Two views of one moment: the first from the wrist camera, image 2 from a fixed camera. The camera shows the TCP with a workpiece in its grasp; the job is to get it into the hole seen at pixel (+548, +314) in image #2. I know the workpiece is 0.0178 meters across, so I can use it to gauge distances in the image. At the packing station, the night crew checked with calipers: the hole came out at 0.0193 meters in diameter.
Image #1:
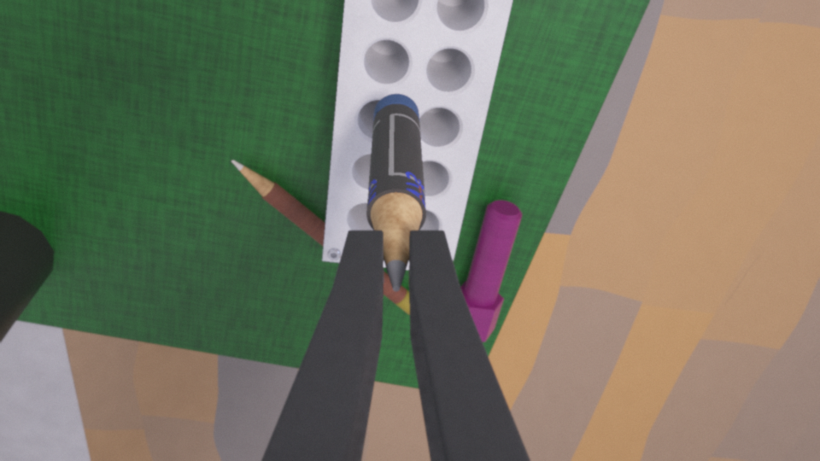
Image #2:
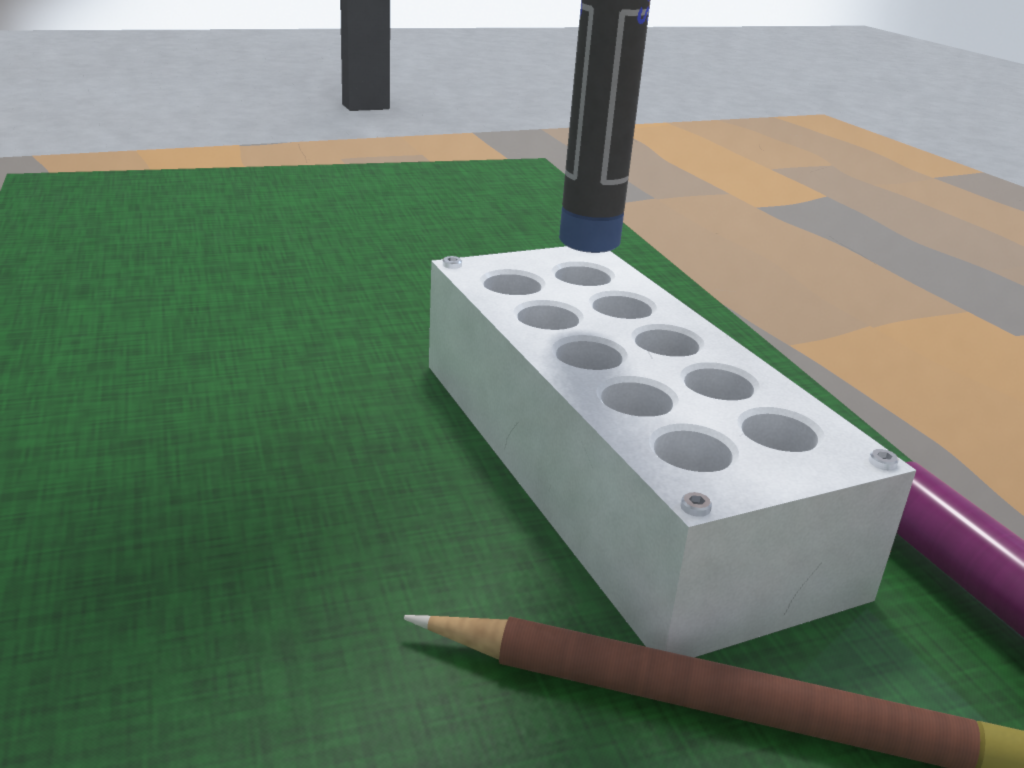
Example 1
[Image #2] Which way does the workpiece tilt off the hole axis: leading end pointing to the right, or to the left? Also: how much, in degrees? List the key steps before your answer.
Leading end at (589, 242)
50 mm back along its center line: (608, 64)
If it were straight, that would be at (608, 64)
The difference has a component of 0.0 px to the left
At about 3.78 px/mm, that's 0.0 / 3.78 = 0.0 mm
Its back end leans asin(0.0 / 50) = 0° that way
So: 0 degrees
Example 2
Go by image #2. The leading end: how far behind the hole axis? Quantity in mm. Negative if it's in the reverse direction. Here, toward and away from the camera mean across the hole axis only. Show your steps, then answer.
Image #2: leading end at (589, 242), hole at (548, 314)
Image #1: leading end at (396, 113), hole at (386, 63)
Let g be the gap along the axis, d the offset away from image #2's camera, and s the offset to the right in image #2
s ≈ 10.0 mm
In image #2 it looks 21.7 mm out along the axis: 0.91 g + 0.41 d - 0.01 s = 21.7
In image #1 it looks 19.1 mm out along the axis: 0.33 g - 0.78 d + 0.54 s = 19.1
Solving: g = 26.8 mm, d = -6.2 mm
So: -6.2
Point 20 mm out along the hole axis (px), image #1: (385, 80)
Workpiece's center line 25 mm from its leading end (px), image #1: (396, 142)
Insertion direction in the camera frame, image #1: [0.00, -0.55, 0.84]
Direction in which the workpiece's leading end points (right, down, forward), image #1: [0.00, -0.55, 0.84]
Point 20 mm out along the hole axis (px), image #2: (554, 253)
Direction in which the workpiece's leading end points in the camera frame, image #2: [-0.06, 0.87, 0.48]
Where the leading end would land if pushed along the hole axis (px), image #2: (580, 326)
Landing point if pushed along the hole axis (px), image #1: (396, 88)
